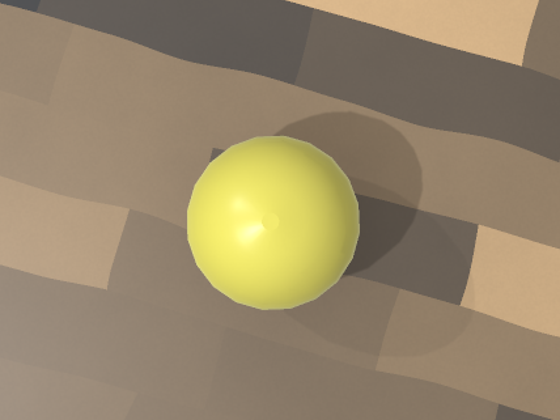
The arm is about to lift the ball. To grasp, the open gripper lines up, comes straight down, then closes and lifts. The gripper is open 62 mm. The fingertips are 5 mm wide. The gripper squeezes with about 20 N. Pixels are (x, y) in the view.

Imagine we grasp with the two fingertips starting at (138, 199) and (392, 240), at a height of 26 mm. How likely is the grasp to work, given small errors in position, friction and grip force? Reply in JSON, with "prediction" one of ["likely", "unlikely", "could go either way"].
{"prediction": "likely"}
